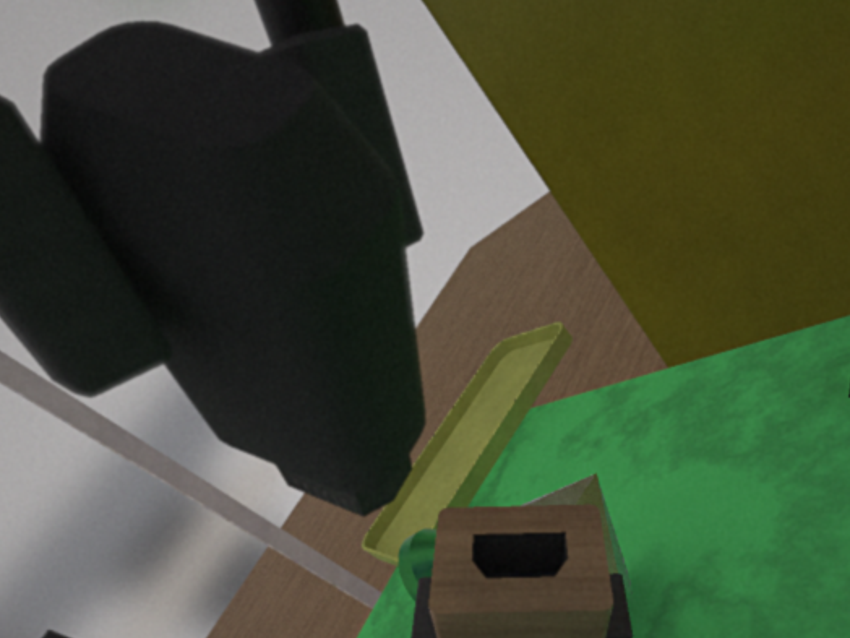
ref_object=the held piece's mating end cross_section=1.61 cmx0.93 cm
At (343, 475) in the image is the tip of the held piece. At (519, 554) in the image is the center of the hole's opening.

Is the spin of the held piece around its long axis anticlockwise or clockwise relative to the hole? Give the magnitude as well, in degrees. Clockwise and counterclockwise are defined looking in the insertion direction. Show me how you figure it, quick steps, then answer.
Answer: Across its leading end, its midline runs from (326, 502) to (360, 448)
Matched to the hole, that would run from (339, 505) to (348, 446)
So it's rolled about 22° clockwise
Answer: 22° clockwise
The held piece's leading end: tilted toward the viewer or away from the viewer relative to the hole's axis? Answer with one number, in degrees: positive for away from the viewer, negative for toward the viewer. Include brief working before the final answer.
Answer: If it were straight, the held piece would be seen about 49° from end-on
It's seen about 34° from end-on
Its tail end leans 49 - 34 = 15° toward the viewer, so its leading end points away from the viewer
Answer: 15
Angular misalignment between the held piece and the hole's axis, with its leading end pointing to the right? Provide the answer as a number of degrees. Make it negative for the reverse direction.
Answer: -2
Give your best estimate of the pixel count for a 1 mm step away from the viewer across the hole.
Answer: 4.7
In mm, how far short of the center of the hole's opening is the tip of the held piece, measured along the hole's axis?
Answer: 22.2 mm
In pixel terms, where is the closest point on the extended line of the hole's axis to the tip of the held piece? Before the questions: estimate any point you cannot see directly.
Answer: (517, 457)
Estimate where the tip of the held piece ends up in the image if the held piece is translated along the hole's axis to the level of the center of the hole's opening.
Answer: (379, 570)
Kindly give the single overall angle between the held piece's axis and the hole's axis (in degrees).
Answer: 15
